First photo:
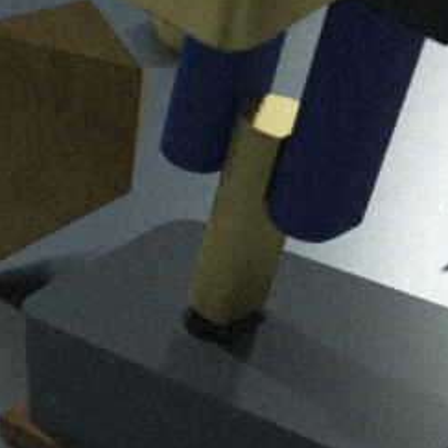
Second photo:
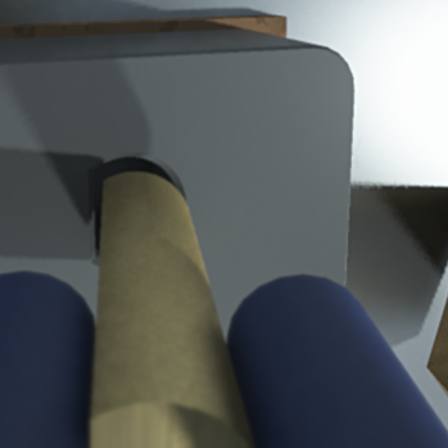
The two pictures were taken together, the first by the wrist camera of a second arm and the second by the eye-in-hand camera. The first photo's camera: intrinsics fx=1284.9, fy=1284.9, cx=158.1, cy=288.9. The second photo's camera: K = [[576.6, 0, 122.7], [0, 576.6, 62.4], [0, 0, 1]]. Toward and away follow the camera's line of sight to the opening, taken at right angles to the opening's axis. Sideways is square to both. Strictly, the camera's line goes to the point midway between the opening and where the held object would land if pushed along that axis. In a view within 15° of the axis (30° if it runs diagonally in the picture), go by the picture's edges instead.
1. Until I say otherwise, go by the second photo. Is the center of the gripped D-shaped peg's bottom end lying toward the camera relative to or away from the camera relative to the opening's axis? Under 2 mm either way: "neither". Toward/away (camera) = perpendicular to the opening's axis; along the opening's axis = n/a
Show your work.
The second photo: tip at (134, 224), opening at (127, 212)
The first photo: tip at (228, 302), opening at (227, 320)
Let g be the gap along the axis, d the offset away from the second photo's camera, and s the offset to the right in the second photo
s ≈ 0.0 mm
In the second photo it looks 1.5 mm out along the axis: 0.46 g + 0.89 d = 1.5
In the first photo it looks 2.8 mm out along the axis: 0.86 g + 0.5 d + 0.06 s = 2.8
Solving: g = 3.3 mm, d = 0.0 mm
Answer: neither
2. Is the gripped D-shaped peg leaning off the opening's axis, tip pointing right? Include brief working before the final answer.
Tip at (134, 224)
20 mm back along its center line: (142, 343)
If it were straight, that would be at (198, 329)
The difference has a component of 54.8 px left
At about 12.76 px/mm, that's 54.8 / 12.76 = 4.3 mm
Its back end leans asin(4.3 / 20) = 12° that way, so its tip points right
Answer: Yes
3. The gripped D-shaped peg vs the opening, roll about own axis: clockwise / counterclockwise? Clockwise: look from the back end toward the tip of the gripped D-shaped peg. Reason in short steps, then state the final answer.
Across its tip, its midline runs from (90, 223) to (178, 225)
Matched to the opening, that would run from (90, 225) to (178, 223)
So it's rolled about 2° clockwise
Answer: Clockwise
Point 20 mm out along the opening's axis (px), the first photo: (231, 204)
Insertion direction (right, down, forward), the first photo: [0.00, 0.88, 0.48]
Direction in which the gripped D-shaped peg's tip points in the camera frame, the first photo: [-0.20, 0.80, 0.57]
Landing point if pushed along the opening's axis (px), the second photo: (127, 212)
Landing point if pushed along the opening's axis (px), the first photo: (228, 320)
